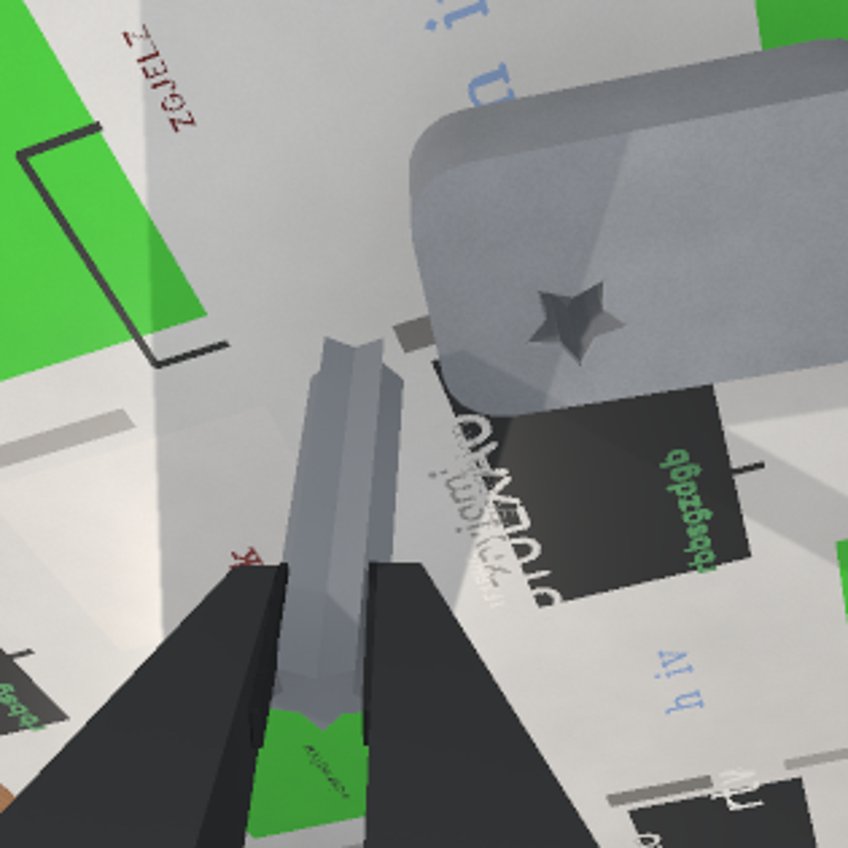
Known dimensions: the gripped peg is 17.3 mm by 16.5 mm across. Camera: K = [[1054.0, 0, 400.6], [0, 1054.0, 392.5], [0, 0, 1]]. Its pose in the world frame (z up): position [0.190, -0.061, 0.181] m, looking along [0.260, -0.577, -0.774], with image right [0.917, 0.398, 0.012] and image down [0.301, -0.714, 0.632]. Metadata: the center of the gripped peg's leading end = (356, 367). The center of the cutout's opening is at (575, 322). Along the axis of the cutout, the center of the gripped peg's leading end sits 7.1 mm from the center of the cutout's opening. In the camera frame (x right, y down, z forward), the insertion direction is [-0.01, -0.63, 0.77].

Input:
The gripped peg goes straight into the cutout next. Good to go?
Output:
No. Tilt the gripped peg's rear end 4° right and 4° toward the camera, pivoting on its tip. Twist it 11° counterclockwise, as seen from its rear end. Shift the gripped peg 41.2 mm right. Then guide it straight in.
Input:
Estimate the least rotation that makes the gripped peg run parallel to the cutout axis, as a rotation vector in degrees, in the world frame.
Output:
[-5, 1, 0]
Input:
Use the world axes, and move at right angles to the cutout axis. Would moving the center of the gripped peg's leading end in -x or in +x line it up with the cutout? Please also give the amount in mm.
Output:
+x, 35.7 mm
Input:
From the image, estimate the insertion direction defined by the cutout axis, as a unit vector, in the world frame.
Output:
[0.00, 0.00, -1.00]
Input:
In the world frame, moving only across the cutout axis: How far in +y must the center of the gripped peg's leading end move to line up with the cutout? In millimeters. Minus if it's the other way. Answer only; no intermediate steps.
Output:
20.6
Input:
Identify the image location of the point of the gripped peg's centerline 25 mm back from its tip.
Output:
(345, 468)
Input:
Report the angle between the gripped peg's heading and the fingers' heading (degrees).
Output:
24°
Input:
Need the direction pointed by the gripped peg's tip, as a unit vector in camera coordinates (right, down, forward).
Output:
[0.05, -0.69, 0.72]
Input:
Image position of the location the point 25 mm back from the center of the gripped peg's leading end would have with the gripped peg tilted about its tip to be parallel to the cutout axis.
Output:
(353, 460)
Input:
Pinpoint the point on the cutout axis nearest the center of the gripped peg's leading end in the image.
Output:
(581, 345)
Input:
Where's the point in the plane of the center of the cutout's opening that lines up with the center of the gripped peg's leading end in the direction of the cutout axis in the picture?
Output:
(357, 344)
